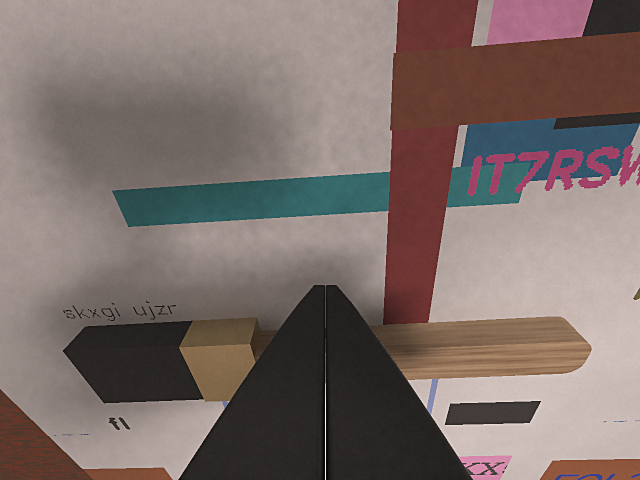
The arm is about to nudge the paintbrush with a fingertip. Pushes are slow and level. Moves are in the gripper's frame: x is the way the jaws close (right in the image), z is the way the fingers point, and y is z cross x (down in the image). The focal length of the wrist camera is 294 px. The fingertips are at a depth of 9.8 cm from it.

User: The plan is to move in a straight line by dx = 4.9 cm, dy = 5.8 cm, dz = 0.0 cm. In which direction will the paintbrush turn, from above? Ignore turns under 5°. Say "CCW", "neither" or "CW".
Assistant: CW
